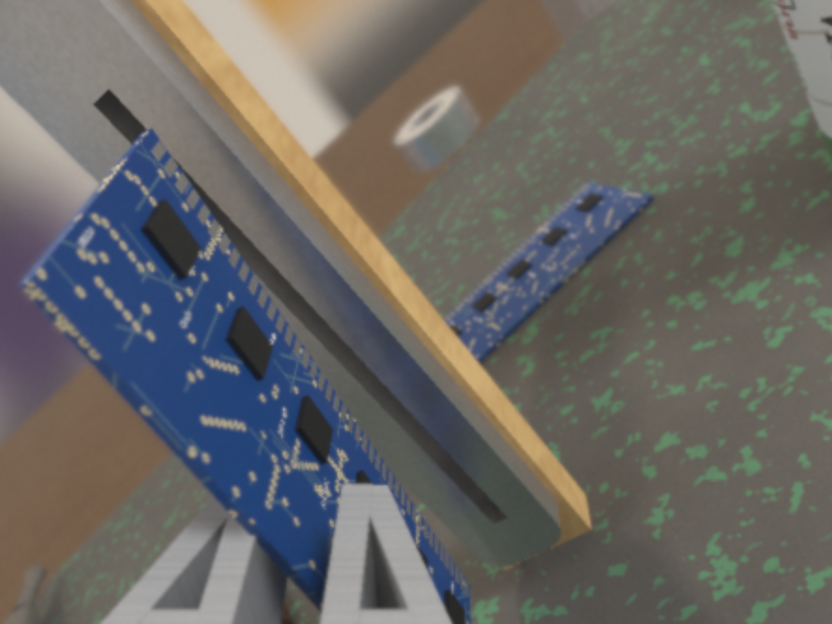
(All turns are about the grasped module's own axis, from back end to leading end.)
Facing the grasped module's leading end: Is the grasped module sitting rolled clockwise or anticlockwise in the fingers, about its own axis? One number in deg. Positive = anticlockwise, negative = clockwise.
-26
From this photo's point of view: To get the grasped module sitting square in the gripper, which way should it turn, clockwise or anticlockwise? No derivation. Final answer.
Clockwise
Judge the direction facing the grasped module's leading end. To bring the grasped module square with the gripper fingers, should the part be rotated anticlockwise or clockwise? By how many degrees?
26° anticlockwise
